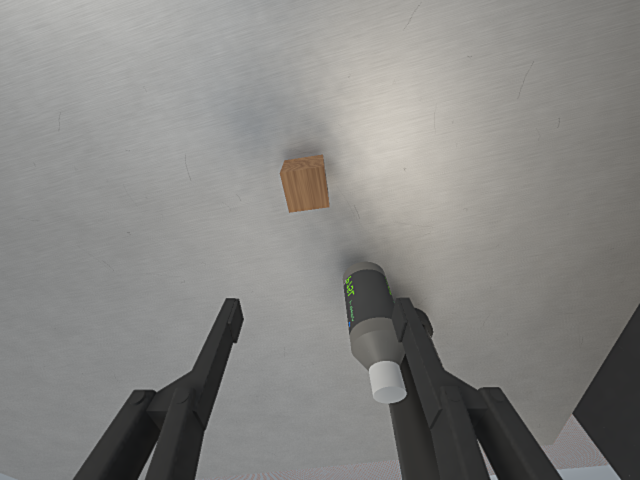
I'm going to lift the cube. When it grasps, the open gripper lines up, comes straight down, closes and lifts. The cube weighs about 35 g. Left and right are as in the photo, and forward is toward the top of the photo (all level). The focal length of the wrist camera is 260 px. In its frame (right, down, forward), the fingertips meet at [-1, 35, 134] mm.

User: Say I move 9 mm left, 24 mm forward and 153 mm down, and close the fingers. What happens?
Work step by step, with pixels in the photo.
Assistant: Open fingertips: [267, 168] and [348, 168]
Their height above the table: 13 mm
Way in: clear.
The fingers overlap it by 26 mm from their tips.
Width at the pads: 39 mm
Once gripped, the pads press on it head-on.
Weight: about 35 g
Center of mass: [306, 183], 14 mm horizontally from the middle of where it's gripped
The pads can hold that.
Answer: It's held firmly, and lifts cleanly.

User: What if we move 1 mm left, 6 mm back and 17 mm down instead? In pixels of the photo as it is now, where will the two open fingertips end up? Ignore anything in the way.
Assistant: [248, 293] and [382, 293]

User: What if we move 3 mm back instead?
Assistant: [242, 312] and [392, 311]

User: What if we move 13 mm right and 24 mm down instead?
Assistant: [273, 277] and [404, 277]

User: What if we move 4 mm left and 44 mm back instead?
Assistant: [246, 359] and [375, 358]
